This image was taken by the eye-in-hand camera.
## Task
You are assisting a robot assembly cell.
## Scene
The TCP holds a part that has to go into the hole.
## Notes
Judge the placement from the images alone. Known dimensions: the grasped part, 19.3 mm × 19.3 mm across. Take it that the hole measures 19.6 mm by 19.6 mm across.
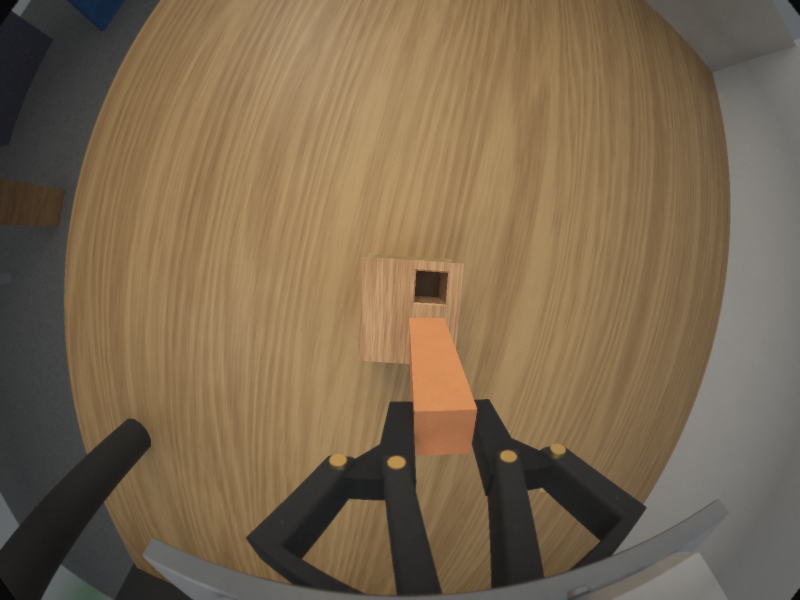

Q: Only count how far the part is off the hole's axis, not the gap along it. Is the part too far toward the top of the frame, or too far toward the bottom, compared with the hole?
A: Too far toward the bottom

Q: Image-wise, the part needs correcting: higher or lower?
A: Higher

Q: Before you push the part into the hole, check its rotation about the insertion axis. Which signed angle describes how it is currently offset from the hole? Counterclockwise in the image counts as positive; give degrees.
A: +4°

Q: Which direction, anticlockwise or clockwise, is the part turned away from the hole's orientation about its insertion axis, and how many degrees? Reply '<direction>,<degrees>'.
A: anticlockwise,4

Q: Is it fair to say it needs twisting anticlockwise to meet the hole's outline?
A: No

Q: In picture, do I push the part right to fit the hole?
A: Yes

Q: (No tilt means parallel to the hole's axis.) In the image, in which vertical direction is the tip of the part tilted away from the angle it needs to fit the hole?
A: Up

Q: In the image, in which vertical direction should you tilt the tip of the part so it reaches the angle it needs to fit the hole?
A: Down

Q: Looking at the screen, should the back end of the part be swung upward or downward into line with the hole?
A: upward
